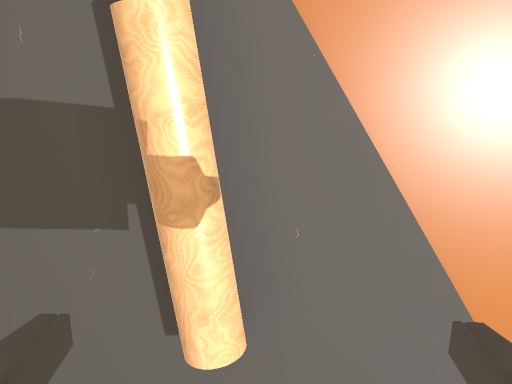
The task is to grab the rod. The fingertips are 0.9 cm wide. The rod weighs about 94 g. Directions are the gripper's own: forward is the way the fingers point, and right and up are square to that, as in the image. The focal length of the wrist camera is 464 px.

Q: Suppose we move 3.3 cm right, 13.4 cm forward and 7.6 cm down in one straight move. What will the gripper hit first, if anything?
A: The rod
